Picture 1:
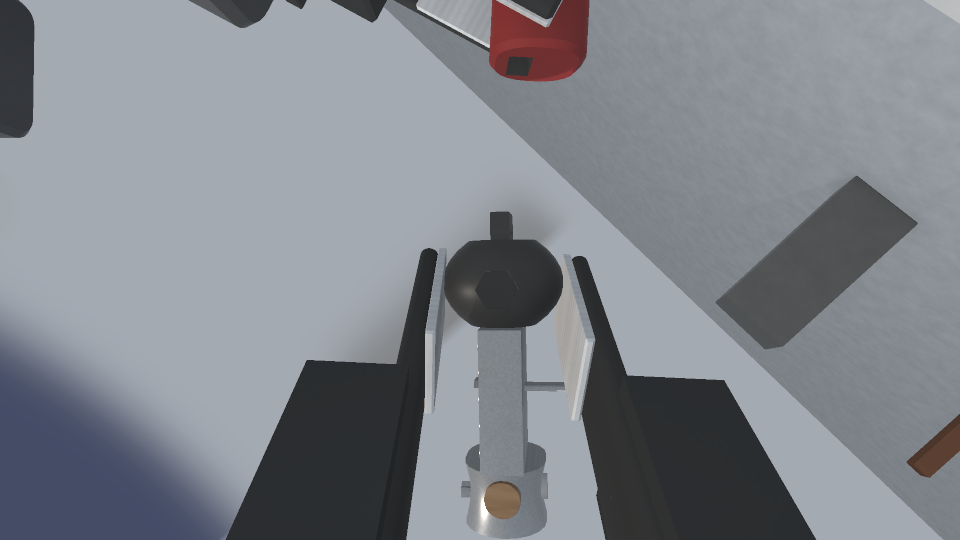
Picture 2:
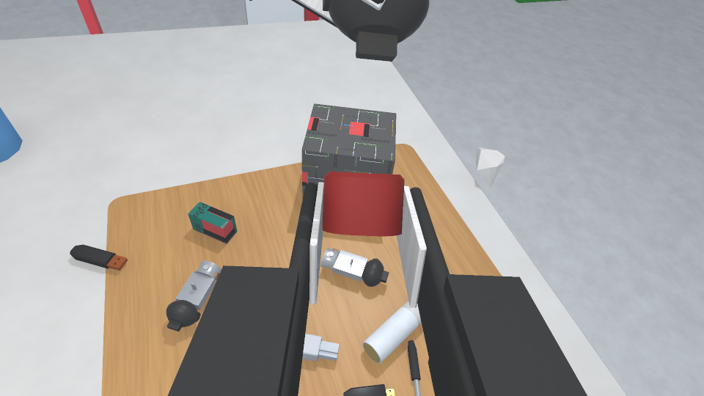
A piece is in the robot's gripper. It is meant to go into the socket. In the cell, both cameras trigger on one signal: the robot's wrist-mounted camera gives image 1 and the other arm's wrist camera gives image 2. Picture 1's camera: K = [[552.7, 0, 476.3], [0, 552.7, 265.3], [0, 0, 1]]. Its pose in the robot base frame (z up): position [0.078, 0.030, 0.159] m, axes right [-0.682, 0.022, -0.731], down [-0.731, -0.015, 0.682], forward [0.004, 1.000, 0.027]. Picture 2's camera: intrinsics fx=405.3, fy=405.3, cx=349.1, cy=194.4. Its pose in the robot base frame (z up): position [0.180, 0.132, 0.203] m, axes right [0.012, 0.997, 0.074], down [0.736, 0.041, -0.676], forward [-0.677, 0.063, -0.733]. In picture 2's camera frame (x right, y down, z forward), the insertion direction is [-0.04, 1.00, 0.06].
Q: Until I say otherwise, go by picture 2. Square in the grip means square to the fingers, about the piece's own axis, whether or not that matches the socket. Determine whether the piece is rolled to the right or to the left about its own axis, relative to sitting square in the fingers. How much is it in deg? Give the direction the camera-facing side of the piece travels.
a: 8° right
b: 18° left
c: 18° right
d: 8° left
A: a
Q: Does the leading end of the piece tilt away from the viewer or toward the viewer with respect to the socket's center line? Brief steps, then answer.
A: If it were straight, the piece would be seen about 106° from end-on
It's seen about 110° from end-on
Its back end leans 110 - 106 = 4° away from the viewer, so its leading end points toward the viewer
=> toward
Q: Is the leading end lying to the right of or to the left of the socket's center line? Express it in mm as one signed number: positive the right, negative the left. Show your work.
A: Leading end at (376, 57), socket at (369, 173)
Gap along the axis ≈ 30.0 mm
Pushed straight in, it lands at (370, 173)
Its miss has a component of 1.2 px to the right
Scale that way ≈ 3.76 px/mm
Offset = 1.2 / 3.76 = 0.3 mm
=> 0.3
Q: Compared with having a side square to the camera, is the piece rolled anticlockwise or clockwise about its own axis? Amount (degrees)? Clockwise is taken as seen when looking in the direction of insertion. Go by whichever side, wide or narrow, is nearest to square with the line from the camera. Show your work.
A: Across its leading end, its midline runs from (357, 55) to (393, 59)
Square to the camera, that would run from (357, 57) to (394, 57)
So it's rolled about 13° anticlockwise
=> anticlockwise, 13°
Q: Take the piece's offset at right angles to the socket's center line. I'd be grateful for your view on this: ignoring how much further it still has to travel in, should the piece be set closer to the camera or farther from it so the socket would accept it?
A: farther
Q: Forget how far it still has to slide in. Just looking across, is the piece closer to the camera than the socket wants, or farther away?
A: closer
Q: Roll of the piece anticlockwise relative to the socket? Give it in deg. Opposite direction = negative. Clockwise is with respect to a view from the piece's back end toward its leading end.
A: 8
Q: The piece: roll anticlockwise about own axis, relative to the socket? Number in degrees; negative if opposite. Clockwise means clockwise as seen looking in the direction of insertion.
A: 8
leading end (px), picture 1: (501, 213)
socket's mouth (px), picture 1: (518, 66)
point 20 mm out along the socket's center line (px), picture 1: (513, 164)
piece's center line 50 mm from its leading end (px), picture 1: (506, 456)
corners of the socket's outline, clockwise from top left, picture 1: (509, 56), (533, 57), (527, 76), (505, 74)
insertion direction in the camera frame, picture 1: [0.05, -1.00, -0.02]
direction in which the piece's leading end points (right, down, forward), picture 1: [-0.02, -1.00, -0.01]
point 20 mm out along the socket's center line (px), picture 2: (372, 97)
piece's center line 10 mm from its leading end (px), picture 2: (377, 19)
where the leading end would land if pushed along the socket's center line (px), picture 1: (509, 66)
